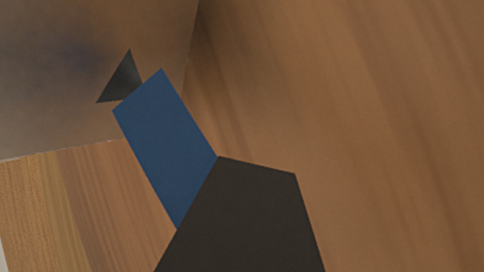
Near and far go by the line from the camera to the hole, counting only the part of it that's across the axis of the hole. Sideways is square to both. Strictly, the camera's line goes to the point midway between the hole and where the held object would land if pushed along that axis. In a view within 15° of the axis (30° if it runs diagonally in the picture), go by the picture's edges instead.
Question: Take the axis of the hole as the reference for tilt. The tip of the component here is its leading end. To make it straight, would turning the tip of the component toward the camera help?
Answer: No

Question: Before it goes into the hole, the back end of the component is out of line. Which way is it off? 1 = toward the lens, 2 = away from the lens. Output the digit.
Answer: 2

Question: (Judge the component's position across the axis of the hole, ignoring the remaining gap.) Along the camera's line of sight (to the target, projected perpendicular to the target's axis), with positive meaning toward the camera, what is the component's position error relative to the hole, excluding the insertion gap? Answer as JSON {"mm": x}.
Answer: {"mm": 2.3}

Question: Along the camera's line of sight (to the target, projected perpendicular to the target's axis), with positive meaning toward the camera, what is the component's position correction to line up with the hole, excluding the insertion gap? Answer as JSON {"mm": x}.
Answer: {"mm": -2.3}

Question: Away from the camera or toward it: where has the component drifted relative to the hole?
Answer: Toward it

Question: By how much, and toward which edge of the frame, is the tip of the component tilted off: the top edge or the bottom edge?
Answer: 22° toward the top edge

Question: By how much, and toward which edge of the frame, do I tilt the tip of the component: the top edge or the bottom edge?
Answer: 22° toward the bottom edge

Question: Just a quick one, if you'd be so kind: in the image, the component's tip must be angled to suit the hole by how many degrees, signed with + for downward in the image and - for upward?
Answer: +22°
